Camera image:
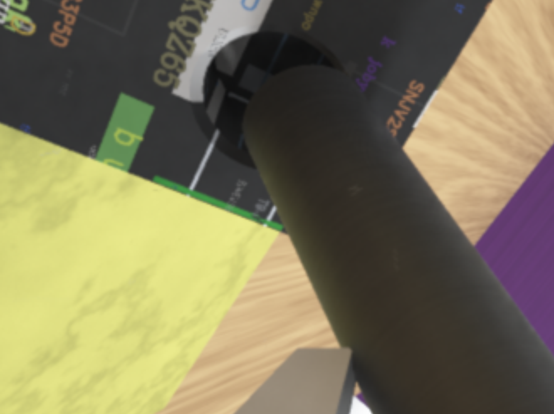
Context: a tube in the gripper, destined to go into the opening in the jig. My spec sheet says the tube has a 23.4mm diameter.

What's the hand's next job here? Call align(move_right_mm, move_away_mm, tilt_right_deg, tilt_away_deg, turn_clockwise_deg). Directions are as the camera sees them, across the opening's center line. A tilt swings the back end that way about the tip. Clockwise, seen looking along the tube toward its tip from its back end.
align(-6.4, -0.2, -20, -2, 0)
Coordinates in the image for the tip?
x=306, y=122
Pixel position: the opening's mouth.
x=274, y=102
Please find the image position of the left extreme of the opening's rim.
x=200, y=89
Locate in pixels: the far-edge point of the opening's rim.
x=265, y=162
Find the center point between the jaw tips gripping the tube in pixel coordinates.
x=476, y=361
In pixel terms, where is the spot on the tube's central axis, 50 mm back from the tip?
x=411, y=300
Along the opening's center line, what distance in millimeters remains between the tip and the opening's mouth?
5.4 mm
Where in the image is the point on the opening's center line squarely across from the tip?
x=271, y=114
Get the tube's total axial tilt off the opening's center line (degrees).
20 degrees
